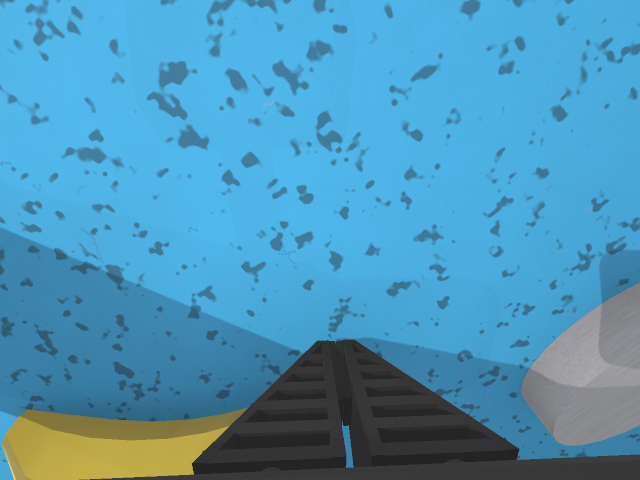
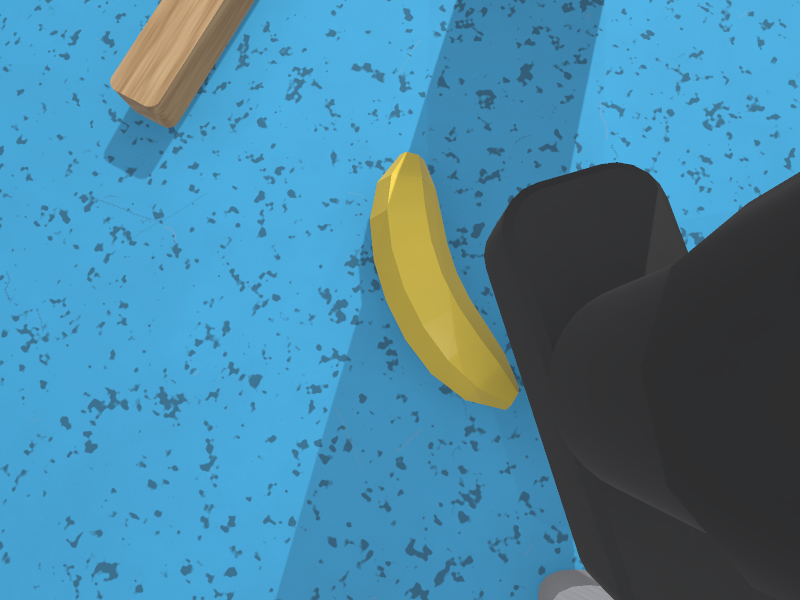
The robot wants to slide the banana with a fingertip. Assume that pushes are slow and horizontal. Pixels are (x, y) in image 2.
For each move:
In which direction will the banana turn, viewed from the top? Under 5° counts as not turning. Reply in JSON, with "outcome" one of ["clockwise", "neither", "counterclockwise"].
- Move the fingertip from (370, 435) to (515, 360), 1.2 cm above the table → {"outcome": "counterclockwise"}
